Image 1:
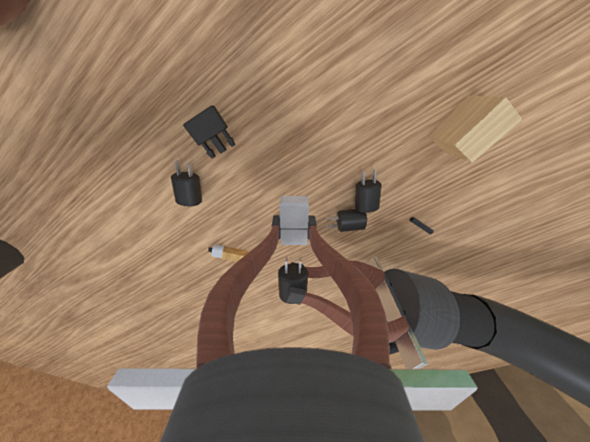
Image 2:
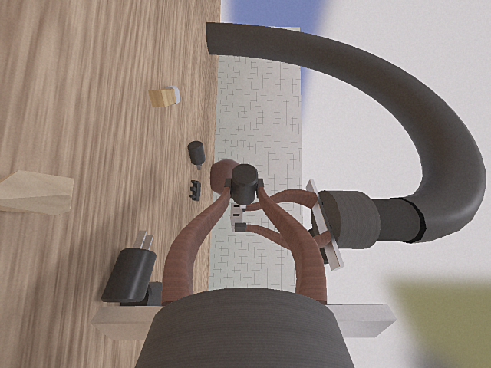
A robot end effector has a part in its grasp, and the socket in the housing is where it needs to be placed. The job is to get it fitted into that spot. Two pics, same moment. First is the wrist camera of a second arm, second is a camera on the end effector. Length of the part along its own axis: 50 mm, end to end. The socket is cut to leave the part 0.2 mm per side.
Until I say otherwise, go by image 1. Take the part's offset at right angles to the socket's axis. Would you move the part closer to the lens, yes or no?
No
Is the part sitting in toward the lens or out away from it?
in
